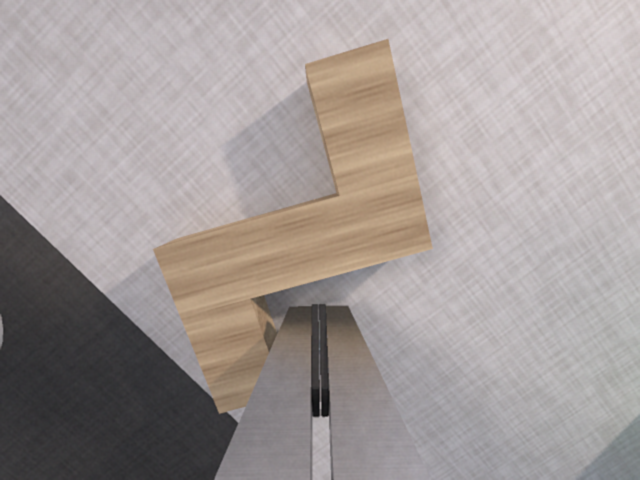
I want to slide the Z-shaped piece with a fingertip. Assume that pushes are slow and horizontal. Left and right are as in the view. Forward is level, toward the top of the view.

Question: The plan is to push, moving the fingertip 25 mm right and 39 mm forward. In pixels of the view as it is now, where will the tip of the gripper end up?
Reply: [389, 215]

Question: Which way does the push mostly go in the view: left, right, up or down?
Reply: up

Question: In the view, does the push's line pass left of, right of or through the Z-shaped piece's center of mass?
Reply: Right of it

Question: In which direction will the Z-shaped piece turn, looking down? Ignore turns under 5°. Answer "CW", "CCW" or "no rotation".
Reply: CCW
